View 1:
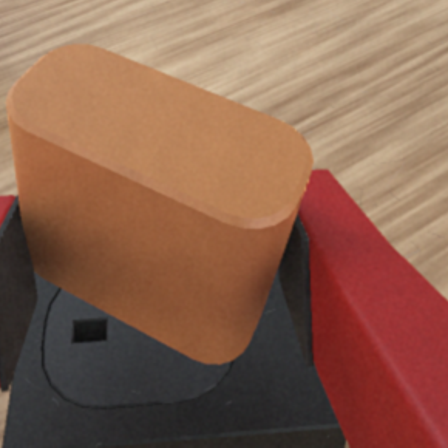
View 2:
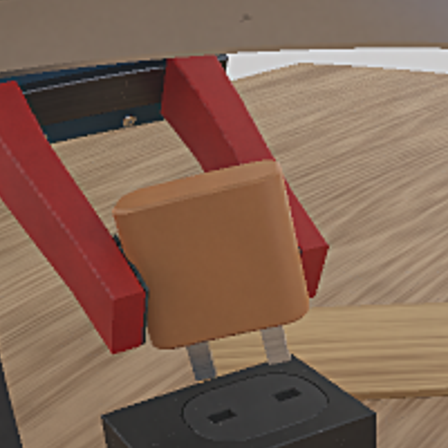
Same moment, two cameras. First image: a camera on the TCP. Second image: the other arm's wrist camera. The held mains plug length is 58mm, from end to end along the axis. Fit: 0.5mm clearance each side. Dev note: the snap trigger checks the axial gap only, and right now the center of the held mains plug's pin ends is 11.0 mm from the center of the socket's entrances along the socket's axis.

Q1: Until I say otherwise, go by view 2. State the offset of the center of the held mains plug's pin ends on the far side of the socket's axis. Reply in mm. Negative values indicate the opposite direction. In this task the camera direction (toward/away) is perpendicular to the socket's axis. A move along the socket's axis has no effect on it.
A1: 2.4
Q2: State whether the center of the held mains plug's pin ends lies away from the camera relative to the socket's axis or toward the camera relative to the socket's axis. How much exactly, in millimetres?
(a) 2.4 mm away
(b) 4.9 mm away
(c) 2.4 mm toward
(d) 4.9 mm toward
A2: a
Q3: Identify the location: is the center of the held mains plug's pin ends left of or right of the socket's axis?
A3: left
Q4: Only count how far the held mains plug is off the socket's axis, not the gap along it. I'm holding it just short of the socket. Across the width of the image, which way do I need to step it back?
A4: To the right.
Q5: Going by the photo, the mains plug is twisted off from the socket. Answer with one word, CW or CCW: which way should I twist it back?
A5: CCW
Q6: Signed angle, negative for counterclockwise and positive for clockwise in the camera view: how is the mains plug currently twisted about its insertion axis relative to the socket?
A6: 30°
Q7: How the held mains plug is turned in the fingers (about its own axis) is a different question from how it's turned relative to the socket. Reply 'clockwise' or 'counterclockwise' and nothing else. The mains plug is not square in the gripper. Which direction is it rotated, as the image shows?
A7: clockwise
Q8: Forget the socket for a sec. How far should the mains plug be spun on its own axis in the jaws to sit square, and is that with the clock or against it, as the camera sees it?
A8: 30 degrees against the clock
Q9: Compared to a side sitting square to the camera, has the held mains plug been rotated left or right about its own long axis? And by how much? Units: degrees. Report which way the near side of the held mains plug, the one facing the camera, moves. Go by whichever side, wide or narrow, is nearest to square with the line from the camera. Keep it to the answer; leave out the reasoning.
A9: left, 9°
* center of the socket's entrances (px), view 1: (139, 326)
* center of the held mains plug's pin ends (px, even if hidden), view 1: (139, 311)
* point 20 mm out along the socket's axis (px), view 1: (129, 273)
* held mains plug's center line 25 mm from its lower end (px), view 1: (146, 244)
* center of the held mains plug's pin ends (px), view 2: (243, 369)
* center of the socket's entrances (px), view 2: (254, 404)
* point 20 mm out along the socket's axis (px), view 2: (249, 344)
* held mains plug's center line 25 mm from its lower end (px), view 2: (223, 292)
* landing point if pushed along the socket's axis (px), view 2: (245, 401)
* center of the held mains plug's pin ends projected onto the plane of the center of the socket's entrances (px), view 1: (145, 339)
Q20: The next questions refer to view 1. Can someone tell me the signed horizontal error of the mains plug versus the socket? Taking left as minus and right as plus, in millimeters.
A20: +0.6 mm
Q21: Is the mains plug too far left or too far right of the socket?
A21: right
